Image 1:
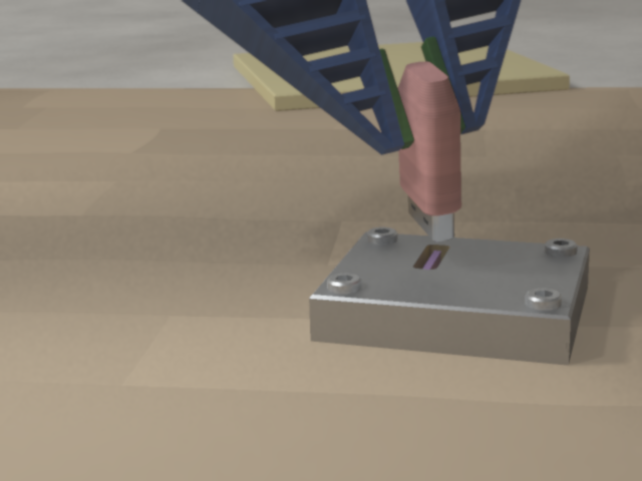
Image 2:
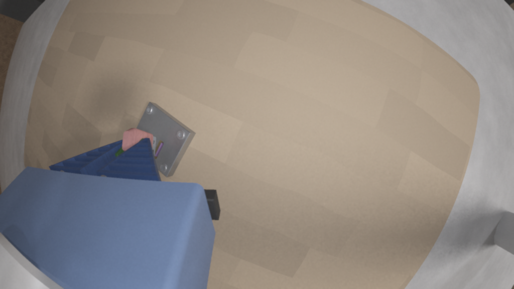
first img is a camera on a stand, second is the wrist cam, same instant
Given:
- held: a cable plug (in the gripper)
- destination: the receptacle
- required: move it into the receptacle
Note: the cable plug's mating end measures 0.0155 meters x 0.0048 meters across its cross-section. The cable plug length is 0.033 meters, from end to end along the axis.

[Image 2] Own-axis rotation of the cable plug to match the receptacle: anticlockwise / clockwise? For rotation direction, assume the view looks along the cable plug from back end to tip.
clockwise

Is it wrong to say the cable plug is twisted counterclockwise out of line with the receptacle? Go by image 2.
No

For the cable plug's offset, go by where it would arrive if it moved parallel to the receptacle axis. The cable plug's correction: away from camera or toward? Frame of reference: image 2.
Away from the camera.

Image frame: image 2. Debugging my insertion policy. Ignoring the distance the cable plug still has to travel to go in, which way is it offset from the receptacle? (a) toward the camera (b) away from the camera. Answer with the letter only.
a

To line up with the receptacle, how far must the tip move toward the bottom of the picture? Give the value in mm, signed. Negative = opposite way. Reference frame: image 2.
+2.2

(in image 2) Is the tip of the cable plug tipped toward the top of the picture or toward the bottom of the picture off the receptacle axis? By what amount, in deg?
down, 8°

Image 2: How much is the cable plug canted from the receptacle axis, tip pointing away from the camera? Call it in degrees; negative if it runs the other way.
+5

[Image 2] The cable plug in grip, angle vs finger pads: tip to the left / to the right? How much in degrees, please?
right, 3°
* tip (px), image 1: (431, 225)
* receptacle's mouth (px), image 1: (431, 256)
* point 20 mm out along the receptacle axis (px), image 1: (432, 163)
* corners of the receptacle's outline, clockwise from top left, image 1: (427, 243), (451, 245), (436, 270), (411, 268)
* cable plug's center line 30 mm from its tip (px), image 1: (426, 86)
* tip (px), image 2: (153, 147)
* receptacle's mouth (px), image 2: (157, 149)
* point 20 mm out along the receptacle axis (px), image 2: (141, 150)
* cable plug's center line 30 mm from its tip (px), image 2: (128, 141)
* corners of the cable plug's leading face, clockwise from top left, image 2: (151, 137), (156, 136), (154, 157), (150, 157)
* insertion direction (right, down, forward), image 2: [0.15, -0.01, 0.99]
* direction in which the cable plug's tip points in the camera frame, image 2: [0.07, 0.13, 0.99]
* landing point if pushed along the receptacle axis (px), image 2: (158, 146)
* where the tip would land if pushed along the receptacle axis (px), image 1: (430, 260)

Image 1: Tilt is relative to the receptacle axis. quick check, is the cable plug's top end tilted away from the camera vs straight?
no

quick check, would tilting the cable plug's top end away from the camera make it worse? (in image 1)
no
